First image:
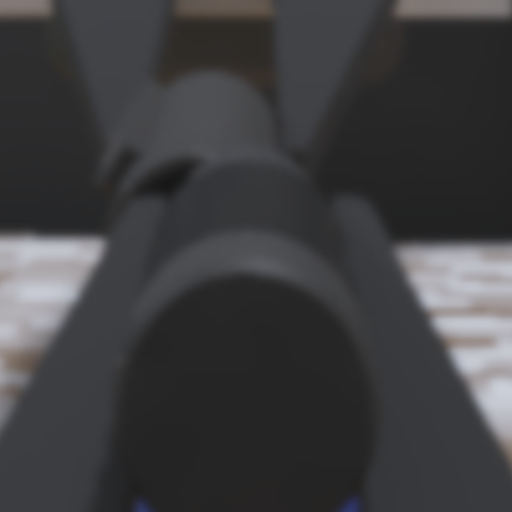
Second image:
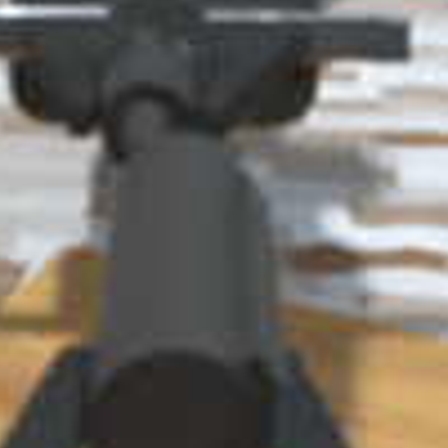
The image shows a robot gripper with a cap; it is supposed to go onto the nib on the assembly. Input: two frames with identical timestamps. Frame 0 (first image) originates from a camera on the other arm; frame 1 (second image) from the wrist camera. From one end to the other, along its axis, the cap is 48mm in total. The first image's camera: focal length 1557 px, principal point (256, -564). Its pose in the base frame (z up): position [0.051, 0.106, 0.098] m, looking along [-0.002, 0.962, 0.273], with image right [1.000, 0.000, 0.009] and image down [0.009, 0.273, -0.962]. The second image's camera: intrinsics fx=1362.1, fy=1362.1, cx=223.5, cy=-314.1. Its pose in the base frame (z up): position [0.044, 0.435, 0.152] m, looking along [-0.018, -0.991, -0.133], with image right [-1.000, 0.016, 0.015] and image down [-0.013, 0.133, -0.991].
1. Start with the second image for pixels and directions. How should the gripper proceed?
Shift the cap 5.4 mm to the left and 4.6 mm nearer to the camera. Then push it straight on.

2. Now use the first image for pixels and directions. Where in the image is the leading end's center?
(195, 252)

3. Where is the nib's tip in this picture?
(249, 199)

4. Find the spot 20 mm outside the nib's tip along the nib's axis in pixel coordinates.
(250, 154)

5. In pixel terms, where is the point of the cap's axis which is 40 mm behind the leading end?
(207, 161)

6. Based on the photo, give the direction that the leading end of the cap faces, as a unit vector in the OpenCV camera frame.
[0.00, -0.24, -0.97]

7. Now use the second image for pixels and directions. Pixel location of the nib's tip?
(143, 157)

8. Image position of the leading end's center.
(182, 197)

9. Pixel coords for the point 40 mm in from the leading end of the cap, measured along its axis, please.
(177, 385)

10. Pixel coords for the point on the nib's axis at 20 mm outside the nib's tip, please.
(136, 234)

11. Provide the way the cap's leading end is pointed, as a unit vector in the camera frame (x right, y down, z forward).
[-0.02, -0.09, 1.00]

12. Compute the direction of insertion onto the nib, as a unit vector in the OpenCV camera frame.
[-0.02, -0.09, 1.00]

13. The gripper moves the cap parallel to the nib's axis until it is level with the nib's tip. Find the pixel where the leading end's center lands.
(182, 194)

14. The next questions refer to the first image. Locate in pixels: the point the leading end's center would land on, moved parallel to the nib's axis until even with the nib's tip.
(194, 255)

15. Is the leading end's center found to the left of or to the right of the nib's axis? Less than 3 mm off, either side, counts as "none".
Left
